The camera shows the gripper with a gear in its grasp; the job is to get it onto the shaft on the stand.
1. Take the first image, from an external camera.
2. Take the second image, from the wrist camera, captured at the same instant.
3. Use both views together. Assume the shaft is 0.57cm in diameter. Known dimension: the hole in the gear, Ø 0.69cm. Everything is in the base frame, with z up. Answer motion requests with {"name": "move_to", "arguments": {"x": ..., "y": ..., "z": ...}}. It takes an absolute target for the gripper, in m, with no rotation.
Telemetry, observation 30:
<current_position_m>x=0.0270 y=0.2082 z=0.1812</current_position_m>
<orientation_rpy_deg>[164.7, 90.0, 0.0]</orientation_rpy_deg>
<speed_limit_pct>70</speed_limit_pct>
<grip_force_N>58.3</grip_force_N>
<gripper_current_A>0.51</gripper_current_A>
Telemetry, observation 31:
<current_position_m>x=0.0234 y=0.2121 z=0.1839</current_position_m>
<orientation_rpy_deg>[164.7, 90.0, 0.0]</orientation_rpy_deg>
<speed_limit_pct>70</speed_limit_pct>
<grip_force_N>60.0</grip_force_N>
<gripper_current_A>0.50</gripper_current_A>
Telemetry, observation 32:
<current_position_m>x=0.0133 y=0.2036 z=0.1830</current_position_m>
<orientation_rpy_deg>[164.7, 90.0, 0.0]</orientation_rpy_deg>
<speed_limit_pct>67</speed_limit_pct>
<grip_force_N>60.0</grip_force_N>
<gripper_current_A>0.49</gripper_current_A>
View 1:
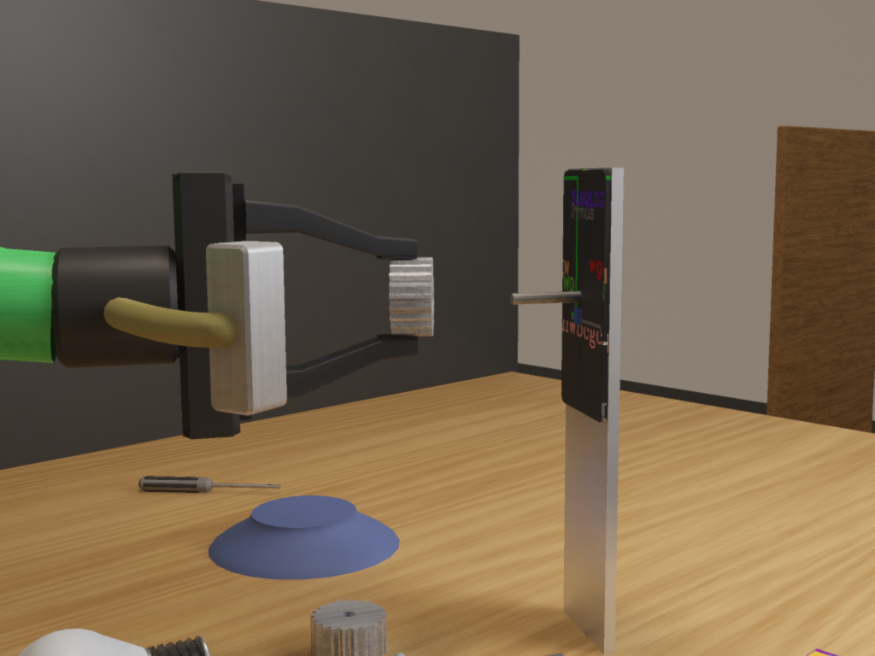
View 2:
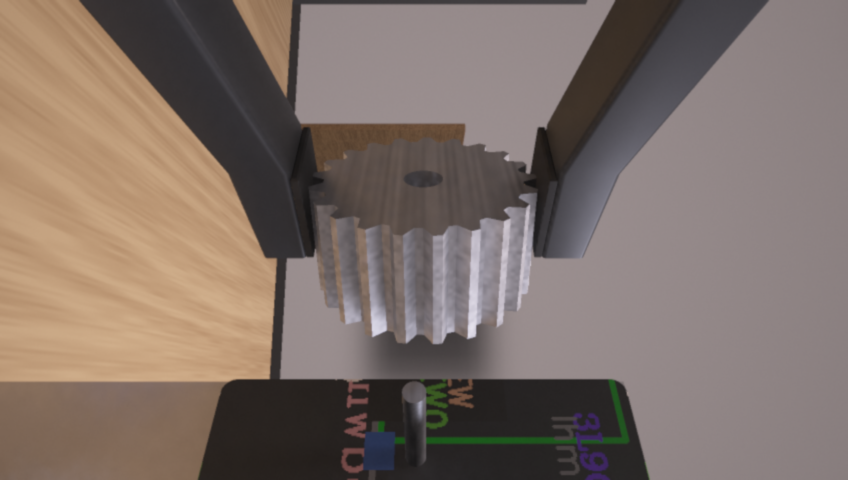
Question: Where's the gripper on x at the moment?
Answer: 0.0133 m
